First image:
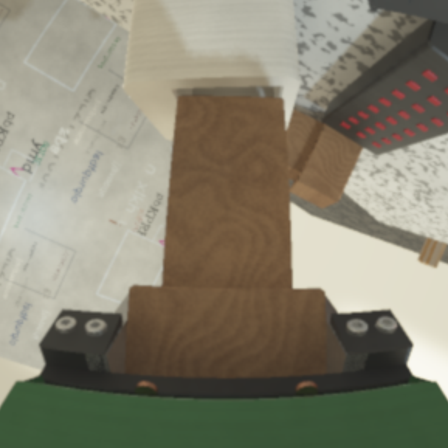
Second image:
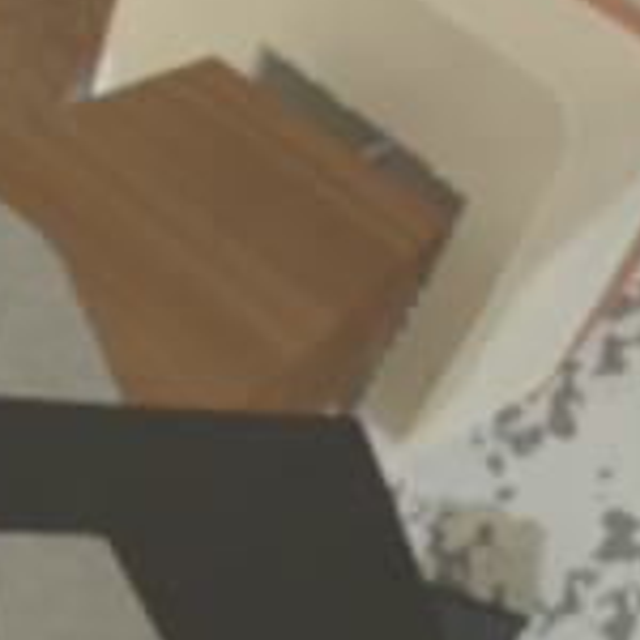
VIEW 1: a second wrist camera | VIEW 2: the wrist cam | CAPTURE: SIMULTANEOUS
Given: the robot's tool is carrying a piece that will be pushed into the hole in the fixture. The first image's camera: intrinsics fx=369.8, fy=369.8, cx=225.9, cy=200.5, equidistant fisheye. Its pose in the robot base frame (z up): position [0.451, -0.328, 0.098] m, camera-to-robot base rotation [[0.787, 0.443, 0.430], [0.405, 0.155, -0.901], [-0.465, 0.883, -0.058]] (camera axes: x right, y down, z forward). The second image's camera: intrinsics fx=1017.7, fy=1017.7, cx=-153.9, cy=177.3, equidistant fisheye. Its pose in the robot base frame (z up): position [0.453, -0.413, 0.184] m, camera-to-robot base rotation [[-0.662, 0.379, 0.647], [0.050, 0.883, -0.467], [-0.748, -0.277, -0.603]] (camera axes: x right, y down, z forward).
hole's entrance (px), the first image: [230, 106]
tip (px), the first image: [230, 122]
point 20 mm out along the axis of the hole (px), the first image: [230, 154]
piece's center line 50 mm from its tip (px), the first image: [227, 246]
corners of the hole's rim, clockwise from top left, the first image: [174, 90], [280, 87], [275, 120], [191, 122]
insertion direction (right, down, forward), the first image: [0.00, -0.99, 0.10]
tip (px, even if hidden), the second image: [274, 245]
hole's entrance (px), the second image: [307, 236]
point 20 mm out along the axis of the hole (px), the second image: [205, 260]
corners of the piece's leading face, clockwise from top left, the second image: [222, 65], [441, 218], [316, 414], [136, 265]
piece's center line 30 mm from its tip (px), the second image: [147, 327]
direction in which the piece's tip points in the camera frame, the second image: [0.78, -0.26, 0.57]
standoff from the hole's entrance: 7.0 mm
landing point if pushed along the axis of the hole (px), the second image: [308, 236]
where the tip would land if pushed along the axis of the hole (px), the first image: [230, 106]
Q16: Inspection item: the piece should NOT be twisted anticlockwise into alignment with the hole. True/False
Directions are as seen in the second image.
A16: False
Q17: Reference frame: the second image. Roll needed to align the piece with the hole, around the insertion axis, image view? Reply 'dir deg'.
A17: ccw 4
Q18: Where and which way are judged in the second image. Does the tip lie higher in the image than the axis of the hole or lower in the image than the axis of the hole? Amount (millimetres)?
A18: lower, 0.1 mm
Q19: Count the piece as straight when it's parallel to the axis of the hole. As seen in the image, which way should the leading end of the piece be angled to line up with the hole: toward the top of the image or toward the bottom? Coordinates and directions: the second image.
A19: bottom
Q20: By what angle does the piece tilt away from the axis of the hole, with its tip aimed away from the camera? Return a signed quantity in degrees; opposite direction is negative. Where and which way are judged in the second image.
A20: 11
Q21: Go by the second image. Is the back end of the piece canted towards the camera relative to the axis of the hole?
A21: yes
